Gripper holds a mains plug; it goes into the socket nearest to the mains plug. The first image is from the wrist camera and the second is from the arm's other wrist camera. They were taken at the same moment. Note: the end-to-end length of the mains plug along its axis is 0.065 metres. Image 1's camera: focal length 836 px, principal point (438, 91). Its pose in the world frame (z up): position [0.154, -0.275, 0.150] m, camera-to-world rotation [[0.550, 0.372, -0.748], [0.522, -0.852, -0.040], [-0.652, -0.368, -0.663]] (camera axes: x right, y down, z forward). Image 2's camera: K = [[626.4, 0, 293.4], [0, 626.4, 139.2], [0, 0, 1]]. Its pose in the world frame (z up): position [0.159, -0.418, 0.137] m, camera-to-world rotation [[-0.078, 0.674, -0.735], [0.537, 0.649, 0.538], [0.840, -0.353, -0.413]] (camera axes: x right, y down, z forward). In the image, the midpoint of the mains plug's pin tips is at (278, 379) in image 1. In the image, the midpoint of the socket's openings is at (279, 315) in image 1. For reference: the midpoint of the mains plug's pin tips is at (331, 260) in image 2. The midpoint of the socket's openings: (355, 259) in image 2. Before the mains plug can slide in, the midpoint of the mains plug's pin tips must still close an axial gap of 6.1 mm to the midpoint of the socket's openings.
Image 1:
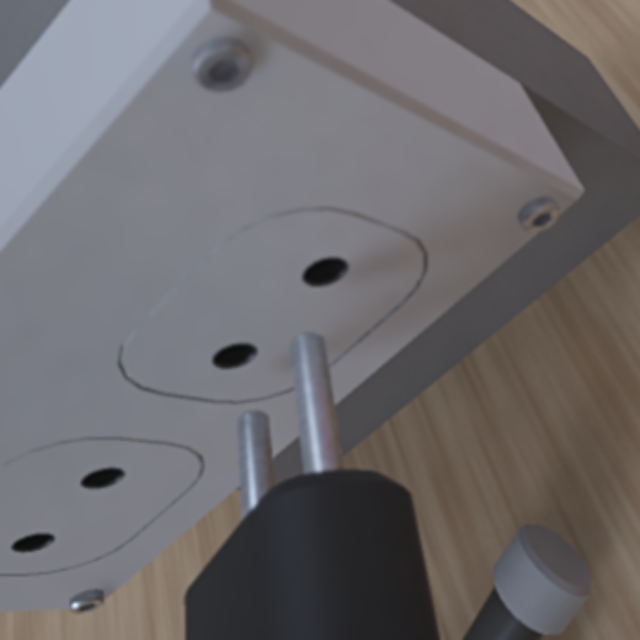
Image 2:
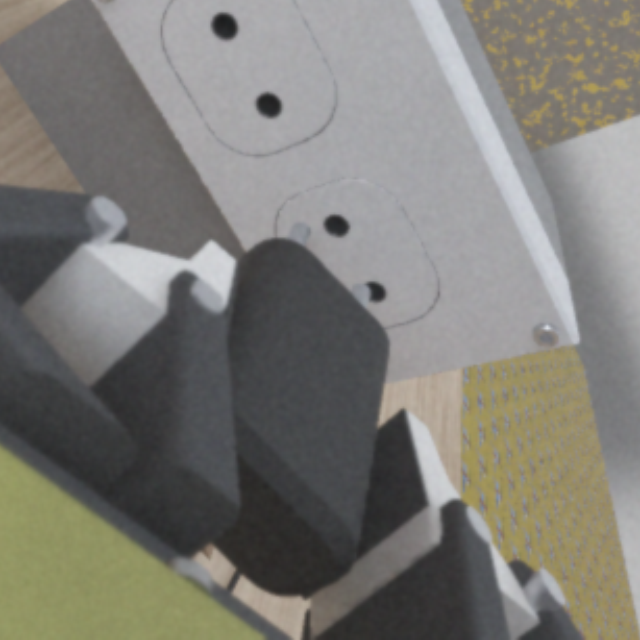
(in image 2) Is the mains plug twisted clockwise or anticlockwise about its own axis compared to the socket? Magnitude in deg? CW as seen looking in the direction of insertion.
Anticlockwise, 17°
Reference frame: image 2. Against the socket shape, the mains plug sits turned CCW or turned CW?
CCW
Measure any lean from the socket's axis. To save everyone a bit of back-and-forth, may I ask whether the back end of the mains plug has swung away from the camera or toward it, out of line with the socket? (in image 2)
Toward
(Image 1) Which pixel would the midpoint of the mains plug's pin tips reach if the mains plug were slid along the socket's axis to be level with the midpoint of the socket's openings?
(269, 339)
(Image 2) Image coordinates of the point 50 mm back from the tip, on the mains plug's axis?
(267, 423)
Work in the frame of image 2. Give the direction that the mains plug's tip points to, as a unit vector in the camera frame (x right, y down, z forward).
[0.24, -0.30, 0.92]
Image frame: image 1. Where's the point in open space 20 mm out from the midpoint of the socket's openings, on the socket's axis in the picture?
(313, 460)
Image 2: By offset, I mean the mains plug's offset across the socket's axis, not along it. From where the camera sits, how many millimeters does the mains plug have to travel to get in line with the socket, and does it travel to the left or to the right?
5.0 mm, to the right
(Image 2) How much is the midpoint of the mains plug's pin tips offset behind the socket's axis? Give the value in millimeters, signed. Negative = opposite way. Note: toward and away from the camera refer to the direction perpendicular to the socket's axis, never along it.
-2.0
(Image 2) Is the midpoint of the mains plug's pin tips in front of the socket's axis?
Yes
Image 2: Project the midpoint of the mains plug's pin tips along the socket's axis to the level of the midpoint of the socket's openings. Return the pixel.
(337, 245)
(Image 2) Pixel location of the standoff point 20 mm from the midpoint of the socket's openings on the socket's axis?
(337, 315)
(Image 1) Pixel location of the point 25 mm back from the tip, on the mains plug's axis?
(299, 589)
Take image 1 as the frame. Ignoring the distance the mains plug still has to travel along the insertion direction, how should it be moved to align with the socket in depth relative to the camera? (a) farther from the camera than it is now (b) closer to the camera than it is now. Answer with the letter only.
b
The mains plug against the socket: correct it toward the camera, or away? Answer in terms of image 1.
toward the camera
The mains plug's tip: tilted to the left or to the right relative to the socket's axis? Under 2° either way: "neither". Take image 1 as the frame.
Right
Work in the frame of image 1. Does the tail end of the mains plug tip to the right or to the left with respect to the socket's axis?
Left
